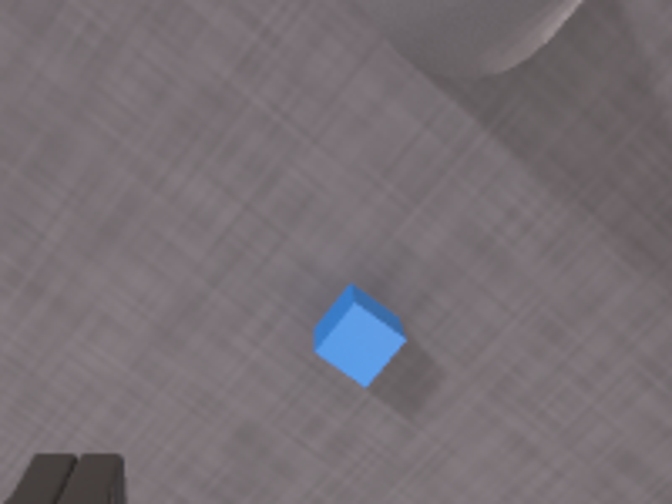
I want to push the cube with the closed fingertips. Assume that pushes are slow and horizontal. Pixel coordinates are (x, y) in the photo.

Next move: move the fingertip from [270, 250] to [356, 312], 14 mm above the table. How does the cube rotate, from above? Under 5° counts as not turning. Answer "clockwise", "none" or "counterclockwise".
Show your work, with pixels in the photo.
In the photo, it goes mostly right.
The center of mass is at [358, 334]. Projected to the push's height, it's at [359, 338].
The push's line passes above the center of mass.
Pushing right, above the center of mass, turns it clockwise.
Answer: clockwise
